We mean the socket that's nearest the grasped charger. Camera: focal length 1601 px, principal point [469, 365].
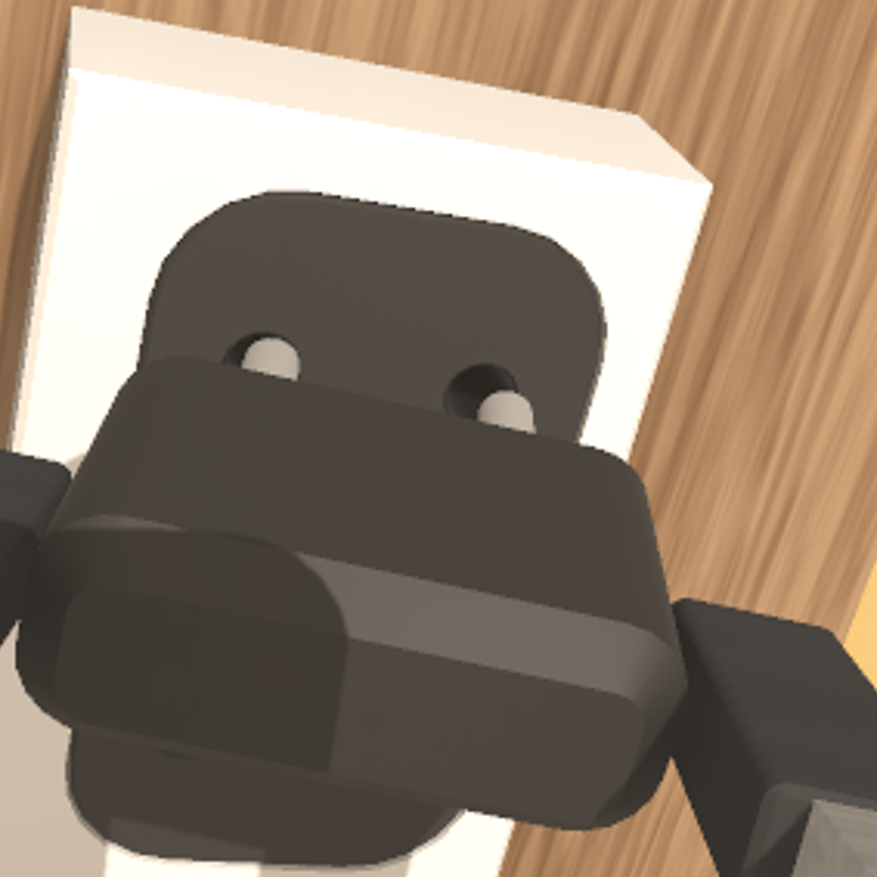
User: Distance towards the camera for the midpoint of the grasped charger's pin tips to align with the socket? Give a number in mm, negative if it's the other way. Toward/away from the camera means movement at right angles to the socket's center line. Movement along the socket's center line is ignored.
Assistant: -2
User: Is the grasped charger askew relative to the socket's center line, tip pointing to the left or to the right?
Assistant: Right
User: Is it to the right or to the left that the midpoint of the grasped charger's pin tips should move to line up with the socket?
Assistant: Left
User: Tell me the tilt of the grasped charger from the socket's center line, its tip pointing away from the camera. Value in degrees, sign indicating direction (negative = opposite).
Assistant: +6
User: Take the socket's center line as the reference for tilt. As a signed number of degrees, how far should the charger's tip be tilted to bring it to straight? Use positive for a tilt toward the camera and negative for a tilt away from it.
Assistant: +6°
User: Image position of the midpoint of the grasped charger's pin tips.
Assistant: [389, 388]
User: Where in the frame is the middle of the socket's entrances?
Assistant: [373, 383]
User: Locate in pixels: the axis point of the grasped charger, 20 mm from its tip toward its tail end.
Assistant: [375, 504]
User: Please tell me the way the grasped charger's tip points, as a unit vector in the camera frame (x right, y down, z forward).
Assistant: [0.00, -0.38, 0.92]
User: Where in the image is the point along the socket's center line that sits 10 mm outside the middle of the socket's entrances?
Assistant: [393, 438]
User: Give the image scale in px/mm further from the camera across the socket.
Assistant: 10.6
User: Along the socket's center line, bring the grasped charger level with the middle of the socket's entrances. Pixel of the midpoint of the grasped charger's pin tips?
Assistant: [377, 356]
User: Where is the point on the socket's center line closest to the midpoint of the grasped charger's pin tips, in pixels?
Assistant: [385, 415]
